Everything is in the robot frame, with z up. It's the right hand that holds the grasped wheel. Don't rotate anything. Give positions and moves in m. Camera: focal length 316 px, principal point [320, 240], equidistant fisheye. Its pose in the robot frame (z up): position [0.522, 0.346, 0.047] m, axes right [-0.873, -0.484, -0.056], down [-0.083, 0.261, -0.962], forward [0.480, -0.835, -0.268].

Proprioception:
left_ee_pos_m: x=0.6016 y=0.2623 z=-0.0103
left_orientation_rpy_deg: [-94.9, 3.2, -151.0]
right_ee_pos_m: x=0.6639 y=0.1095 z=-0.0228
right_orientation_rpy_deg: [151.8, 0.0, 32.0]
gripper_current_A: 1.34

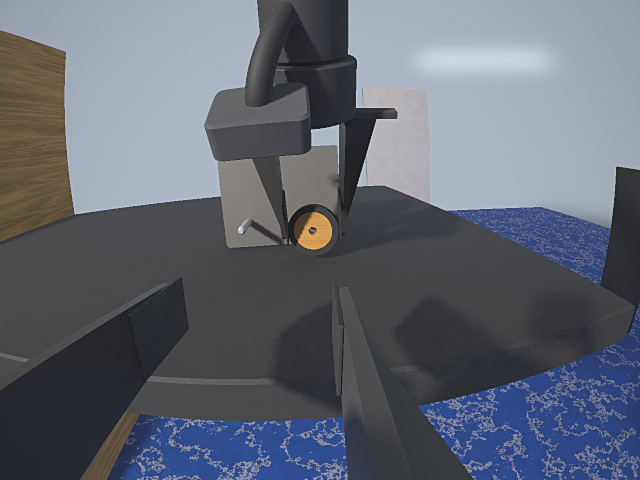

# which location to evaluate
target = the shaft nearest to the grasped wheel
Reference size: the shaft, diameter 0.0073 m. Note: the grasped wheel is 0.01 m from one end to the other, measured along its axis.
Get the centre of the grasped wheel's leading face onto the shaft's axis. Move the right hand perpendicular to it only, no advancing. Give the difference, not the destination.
x=-0.0001 y=-0.0001 z=0.0000
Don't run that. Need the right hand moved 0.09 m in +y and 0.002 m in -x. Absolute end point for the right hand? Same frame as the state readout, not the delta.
x=0.6619 y=0.1995 z=-0.0228
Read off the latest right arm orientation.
[151.8, 0.0, 32.0]
